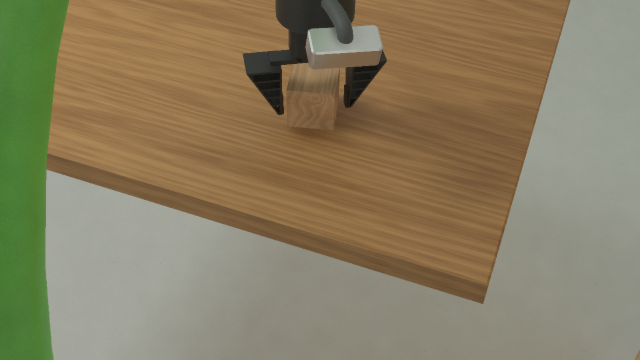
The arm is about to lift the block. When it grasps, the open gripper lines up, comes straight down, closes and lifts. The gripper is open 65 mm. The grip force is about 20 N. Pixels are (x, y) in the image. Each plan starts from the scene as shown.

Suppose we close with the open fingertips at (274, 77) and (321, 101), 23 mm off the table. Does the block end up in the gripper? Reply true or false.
false

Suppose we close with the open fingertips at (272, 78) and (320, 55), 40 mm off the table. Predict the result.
It slips out as the fingers close.

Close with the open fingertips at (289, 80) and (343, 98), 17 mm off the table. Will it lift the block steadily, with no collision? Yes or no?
Yes

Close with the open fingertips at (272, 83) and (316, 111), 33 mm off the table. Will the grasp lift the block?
No.

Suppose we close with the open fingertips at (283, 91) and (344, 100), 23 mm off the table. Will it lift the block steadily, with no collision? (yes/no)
yes

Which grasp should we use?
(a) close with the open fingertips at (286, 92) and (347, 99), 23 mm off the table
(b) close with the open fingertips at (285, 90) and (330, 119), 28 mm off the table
(a)
